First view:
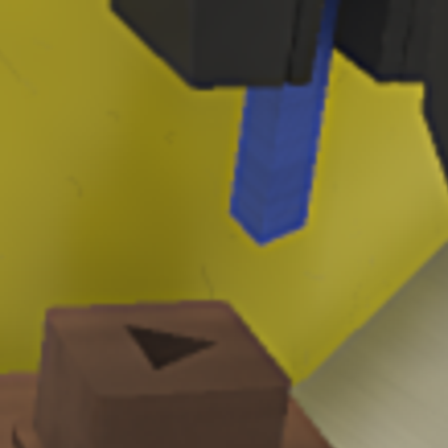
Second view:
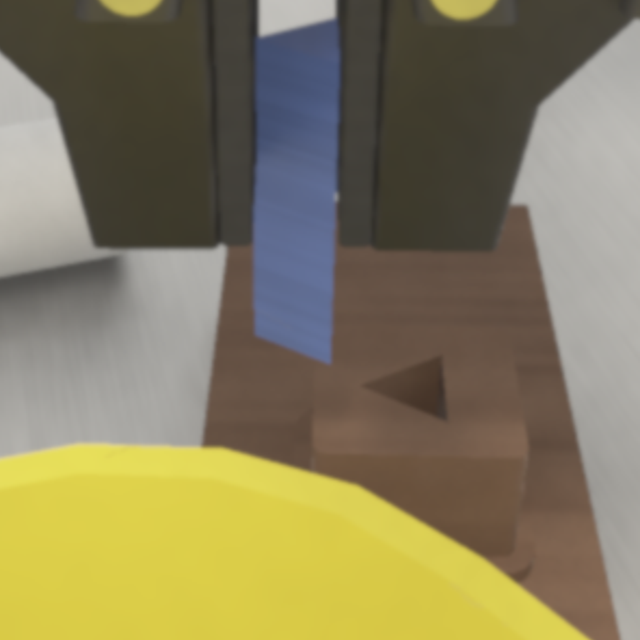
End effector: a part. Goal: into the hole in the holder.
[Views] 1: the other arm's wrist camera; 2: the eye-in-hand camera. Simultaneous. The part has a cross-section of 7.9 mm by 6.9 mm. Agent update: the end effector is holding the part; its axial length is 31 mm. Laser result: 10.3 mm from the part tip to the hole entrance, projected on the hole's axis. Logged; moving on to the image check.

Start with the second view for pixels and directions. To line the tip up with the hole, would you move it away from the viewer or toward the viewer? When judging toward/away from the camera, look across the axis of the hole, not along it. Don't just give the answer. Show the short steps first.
The second view: tip at (304,334), hole at (416,386)
The first view: tip at (264,228), hole at (166,345)
Let g be the gap along the axis, d the offset away from the second view's camera, and s the offset to the right in the second view
s ≈ -10.8 mm
In the second view it looks 3.8 mm out along the axis: 0.75 g + 0.67 d + 0.04 s = 3.8
In the first view it looks 13.1 mm out along the axis: 0.89 g - 0.42 d - 0.16 s = 13.1
Solving: g = 10.3 mm, d = -5.2 mm
=> away

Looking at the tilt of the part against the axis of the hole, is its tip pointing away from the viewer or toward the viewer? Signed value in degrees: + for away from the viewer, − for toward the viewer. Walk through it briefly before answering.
If it were straight, the part would be seen about 50° from end-on
It's seen about 50° from end-on
Its top leans 50 - 50 = 0°
=> 0

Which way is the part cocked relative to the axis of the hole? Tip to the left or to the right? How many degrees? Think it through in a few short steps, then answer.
Tip at (304,334)
30 mm back along its center line: (309,44)
If it were straight, that would be at (308,43)
The difference has a component of 1.1 px to the right
At about 12.53 px/mm, that's 1.1 / 12.53 = 0.1 mm
Its top leans asin(0.1 / 30) = 0° that way
=> 0°

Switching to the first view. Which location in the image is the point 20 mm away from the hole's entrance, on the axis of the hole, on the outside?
(191,160)

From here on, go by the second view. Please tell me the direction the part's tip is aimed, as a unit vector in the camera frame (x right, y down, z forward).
[-0.02, 0.84, 0.54]

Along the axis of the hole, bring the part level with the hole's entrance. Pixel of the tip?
(303,417)

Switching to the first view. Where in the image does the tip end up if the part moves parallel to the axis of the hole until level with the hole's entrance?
(250,318)

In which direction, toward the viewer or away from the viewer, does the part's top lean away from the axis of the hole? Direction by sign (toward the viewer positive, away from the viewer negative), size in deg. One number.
0

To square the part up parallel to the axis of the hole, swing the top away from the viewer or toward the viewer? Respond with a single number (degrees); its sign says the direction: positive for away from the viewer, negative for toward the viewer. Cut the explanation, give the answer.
0
